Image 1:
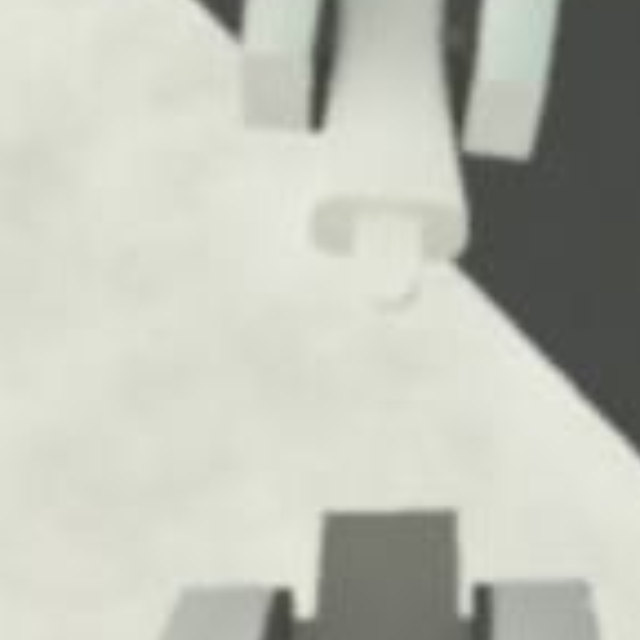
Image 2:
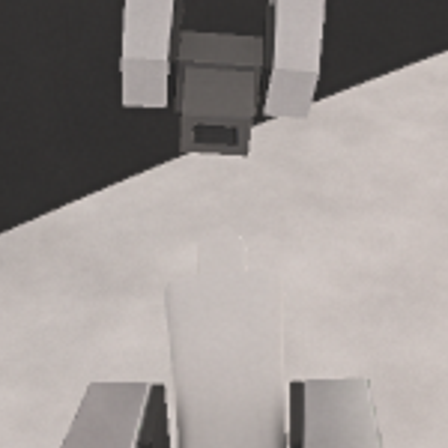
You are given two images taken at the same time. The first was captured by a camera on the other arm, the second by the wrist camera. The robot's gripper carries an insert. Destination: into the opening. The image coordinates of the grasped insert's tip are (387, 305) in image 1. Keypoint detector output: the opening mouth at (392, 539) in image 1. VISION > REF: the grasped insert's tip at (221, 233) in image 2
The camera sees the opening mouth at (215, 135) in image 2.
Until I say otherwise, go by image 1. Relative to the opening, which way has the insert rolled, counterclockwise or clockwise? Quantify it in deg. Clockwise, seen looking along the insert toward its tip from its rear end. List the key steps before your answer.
Across its tip, its midline runs from (372, 304) to (403, 306)
Matched to the opening, that would run from (372, 306) to (403, 304)
So it's rolled about 9° counterclockwise
Answer: 9 degrees counterclockwise

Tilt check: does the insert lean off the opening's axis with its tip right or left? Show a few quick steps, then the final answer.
Tip at (387, 305)
50 mm back along its center line: (388, 53)
If it were straight, that would be at (407, 54)
The difference has a component of 18.9 px left
At about 7.83 px/mm, that's 18.9 / 7.83 = 2.4 mm
Its rear end leans asin(2.4 / 50) = 3° that way, so its tip points right
Answer: right

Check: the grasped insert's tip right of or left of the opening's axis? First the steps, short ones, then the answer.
Tip at (387, 305), opening at (392, 539)
Gap along the axis ≈ 29.2 mm
Pushed straight in, it lands at (374, 510)
Its miss has a component of 19.8 px left
Scale that way ≈ 10.71 px/mm
Offset = 19.8 / 10.71 = 1.8 mm
Answer: left

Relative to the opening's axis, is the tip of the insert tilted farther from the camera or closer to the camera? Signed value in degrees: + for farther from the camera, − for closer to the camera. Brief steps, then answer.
Tip at (387, 305)
50 mm back along its center line: (388, 53)
If it were straight, that would be at (407, 54)
The difference has a component of 0.0 px farther from the camera
At about 6.61 px/mm, that's 0.0 / 6.61 = 0.0 mm
Its rear end leans asin(0.0 / 50) = 0° that way
Answer: 0

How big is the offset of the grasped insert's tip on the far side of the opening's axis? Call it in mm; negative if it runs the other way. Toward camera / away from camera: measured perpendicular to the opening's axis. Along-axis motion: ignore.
-3.9

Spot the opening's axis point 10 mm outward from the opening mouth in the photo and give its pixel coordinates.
(396, 463)

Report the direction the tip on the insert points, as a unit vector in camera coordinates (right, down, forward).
[0.10, 0.73, -0.68]

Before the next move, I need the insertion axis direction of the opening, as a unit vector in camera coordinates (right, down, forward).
[0.05, 0.73, -0.68]

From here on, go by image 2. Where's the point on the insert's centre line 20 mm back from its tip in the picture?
(226, 329)

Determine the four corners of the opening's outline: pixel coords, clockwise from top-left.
(193, 124), (238, 127), (236, 147), (192, 144)

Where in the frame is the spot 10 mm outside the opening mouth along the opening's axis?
(213, 172)

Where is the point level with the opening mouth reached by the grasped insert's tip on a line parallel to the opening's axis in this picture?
(225, 118)
